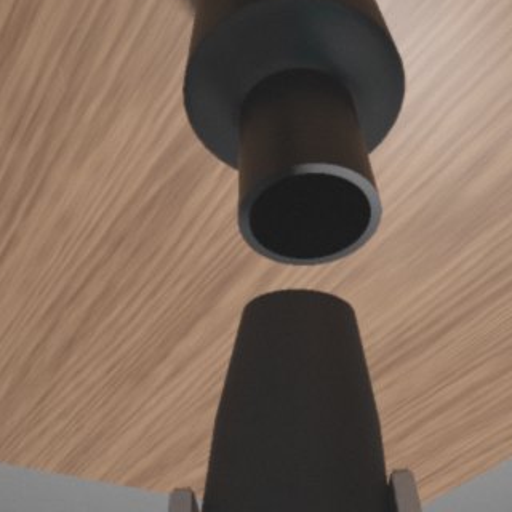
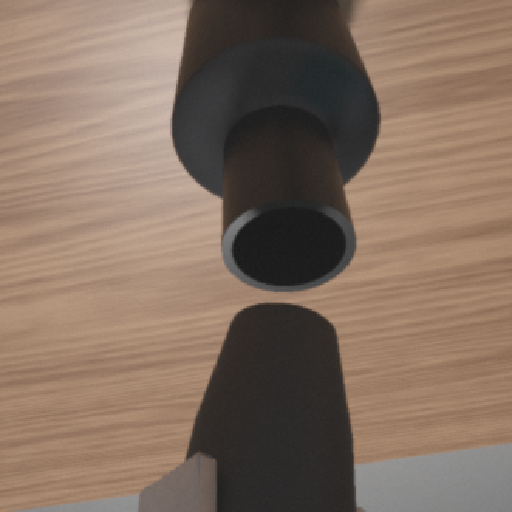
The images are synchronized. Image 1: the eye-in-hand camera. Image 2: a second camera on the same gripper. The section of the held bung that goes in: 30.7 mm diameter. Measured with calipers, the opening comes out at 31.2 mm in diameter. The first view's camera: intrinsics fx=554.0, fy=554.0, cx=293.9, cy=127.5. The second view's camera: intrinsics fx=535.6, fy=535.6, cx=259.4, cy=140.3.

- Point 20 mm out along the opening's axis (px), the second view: [296, 312]
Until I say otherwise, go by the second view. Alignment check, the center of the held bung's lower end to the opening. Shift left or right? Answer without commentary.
Right
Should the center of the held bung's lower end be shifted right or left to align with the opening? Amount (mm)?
3 mm right
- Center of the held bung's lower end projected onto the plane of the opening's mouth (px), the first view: [290, 220]
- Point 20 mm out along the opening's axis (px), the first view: [318, 283]
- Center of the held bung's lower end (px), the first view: [298, 316]
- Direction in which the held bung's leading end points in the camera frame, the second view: [0.13, -0.63, 0.76]
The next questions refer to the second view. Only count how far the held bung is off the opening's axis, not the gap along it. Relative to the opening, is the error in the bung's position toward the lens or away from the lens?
Toward the lens
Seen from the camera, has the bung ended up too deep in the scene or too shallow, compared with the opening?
Too shallow
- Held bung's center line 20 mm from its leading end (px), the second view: [273, 426]
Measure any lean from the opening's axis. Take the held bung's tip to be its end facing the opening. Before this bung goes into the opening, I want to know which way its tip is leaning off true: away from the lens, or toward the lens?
Toward the lens
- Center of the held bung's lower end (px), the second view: [283, 333]
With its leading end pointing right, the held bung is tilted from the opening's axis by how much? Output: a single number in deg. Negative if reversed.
10
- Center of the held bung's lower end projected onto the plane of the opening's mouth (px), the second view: [275, 241]
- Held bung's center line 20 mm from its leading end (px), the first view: [297, 418]
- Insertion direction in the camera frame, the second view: [-0.04, -0.59, 0.80]
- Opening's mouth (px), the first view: [310, 218]
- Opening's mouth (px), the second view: [289, 249]
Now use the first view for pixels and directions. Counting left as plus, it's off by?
5 mm
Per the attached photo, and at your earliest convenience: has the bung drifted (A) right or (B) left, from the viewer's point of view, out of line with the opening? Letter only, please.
B
